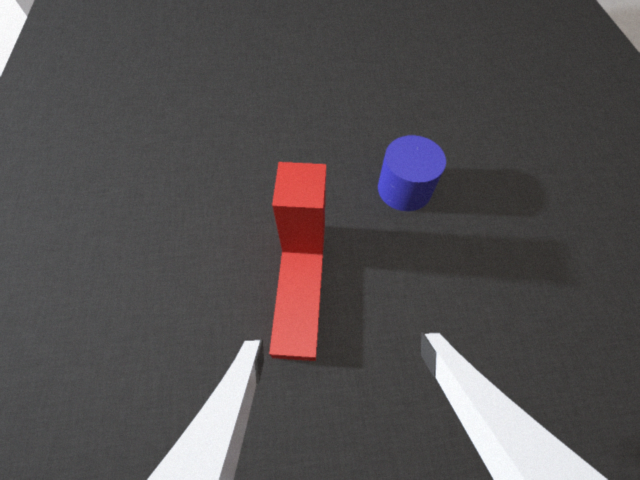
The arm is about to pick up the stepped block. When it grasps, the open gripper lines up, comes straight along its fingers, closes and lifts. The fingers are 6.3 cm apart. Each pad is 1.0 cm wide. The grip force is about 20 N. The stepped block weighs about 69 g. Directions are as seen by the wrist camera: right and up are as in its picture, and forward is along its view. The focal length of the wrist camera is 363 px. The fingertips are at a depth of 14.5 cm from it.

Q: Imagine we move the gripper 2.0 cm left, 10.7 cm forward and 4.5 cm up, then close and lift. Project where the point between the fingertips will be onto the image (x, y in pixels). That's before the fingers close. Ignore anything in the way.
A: (304, 237)

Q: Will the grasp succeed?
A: Yes

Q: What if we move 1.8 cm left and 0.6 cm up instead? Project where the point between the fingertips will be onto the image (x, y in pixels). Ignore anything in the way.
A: (298, 331)

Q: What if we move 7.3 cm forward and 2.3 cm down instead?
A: (335, 349)
